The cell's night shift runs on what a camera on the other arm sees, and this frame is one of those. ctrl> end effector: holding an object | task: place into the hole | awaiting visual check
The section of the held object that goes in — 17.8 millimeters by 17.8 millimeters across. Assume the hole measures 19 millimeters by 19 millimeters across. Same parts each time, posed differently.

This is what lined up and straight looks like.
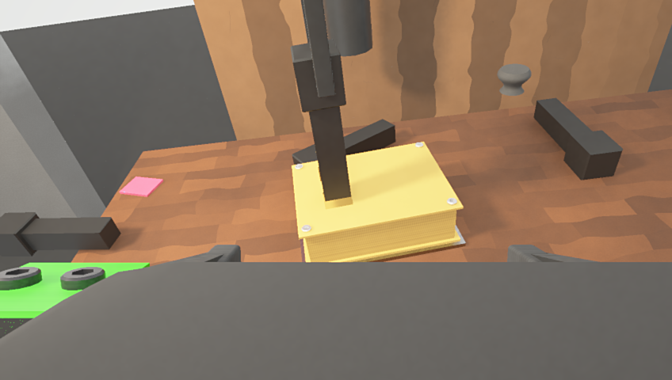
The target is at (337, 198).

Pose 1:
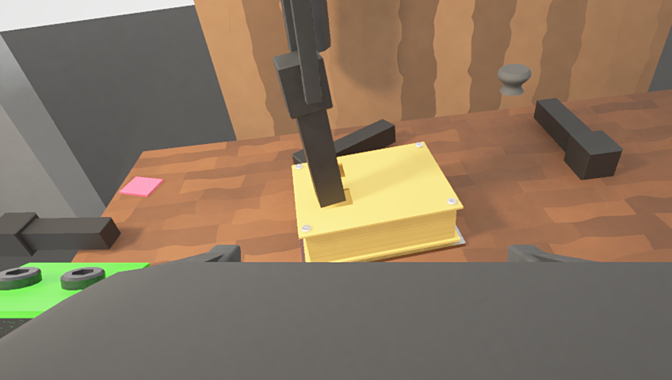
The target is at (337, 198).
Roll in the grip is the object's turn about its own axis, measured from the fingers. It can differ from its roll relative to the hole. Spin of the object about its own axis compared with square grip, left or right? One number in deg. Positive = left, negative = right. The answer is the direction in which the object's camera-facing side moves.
0

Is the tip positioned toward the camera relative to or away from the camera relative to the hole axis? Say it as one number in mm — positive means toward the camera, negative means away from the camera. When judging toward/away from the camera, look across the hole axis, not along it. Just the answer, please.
0.4

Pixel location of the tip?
(330, 197)

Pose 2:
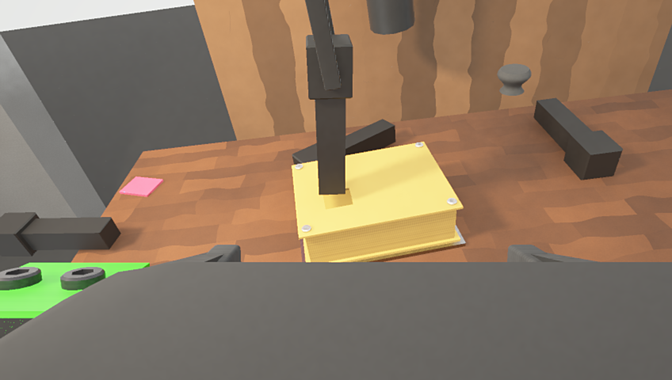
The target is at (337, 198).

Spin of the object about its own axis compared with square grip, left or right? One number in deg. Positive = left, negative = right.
-3

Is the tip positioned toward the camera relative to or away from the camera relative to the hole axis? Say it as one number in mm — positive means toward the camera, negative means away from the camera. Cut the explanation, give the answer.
-2.8

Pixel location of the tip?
(331, 187)

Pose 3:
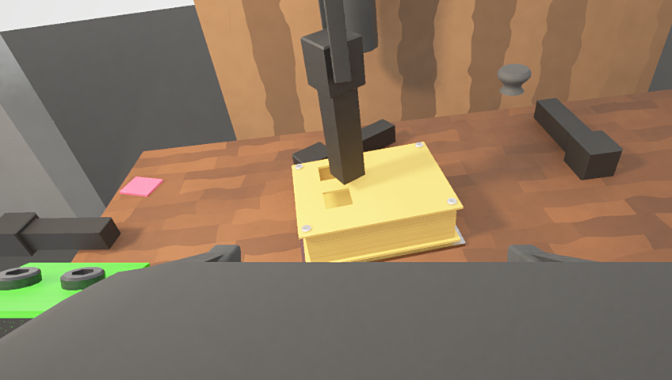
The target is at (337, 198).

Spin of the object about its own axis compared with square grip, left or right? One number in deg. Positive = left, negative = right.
-25

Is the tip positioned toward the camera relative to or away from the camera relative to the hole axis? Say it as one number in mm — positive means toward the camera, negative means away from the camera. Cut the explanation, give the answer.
-14.4

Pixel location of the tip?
(347, 174)

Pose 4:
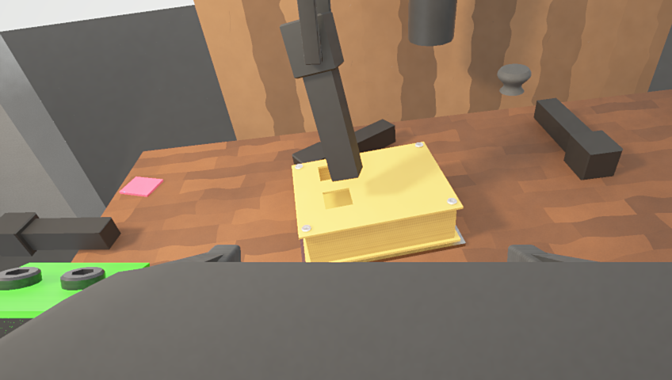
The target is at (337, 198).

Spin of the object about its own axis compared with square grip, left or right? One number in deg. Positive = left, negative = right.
-1

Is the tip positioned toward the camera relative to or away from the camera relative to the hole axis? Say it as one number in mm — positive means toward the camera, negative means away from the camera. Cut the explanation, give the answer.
2.6

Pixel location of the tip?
(347, 174)

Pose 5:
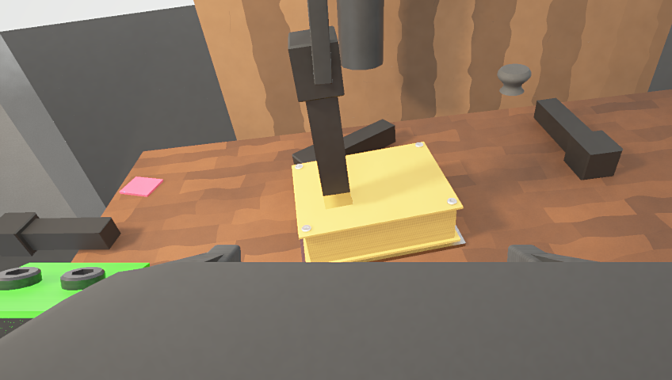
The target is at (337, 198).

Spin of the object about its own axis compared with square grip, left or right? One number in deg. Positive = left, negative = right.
0

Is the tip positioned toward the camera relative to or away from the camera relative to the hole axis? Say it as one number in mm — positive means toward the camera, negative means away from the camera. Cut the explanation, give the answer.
6.0

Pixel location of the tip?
(335, 186)

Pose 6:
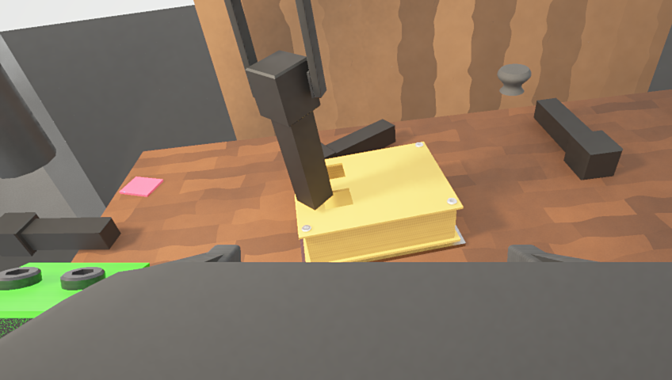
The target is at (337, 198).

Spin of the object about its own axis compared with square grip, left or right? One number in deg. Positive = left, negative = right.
25

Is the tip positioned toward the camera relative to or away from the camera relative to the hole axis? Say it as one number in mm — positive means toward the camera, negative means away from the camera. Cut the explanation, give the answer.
1.4

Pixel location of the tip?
(315, 198)

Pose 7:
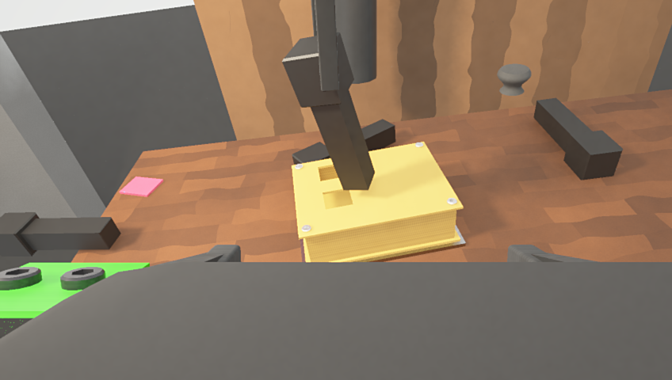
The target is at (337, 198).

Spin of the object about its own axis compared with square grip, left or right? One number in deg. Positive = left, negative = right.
28

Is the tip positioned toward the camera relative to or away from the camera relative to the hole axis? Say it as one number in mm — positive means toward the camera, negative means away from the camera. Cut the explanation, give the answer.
-0.9

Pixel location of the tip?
(359, 181)
